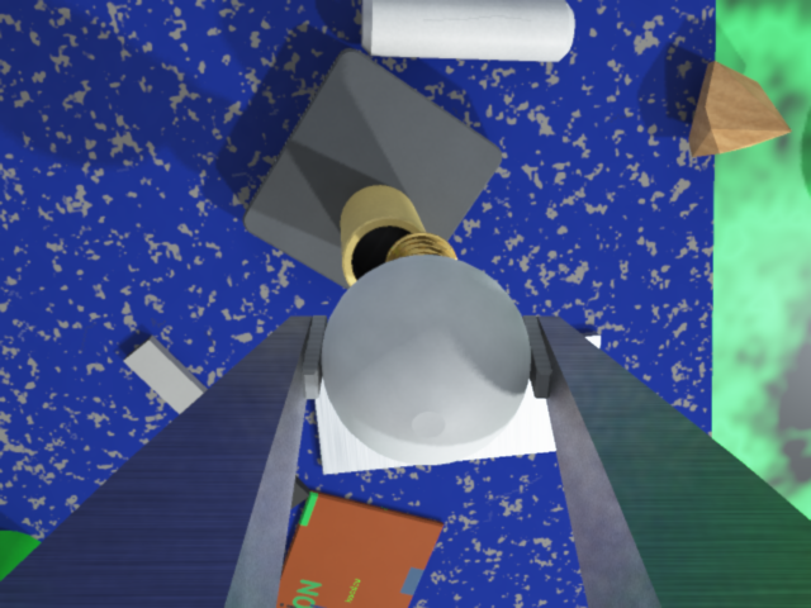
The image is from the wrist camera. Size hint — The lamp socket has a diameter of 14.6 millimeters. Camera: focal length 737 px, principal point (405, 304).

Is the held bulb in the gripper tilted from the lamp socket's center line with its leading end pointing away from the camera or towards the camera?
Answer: towards
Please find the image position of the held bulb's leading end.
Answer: (421, 263)
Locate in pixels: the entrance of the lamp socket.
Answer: (388, 262)
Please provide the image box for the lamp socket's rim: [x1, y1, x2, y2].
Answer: [351, 225, 425, 297]
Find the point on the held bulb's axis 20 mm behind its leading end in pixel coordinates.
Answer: (423, 317)
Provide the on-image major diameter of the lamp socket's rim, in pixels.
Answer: 75
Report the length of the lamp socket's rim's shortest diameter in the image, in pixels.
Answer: 71
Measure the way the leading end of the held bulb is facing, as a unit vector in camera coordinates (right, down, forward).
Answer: [0.00, -0.50, 0.87]
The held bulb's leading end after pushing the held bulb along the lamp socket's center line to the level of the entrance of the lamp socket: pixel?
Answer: (420, 259)
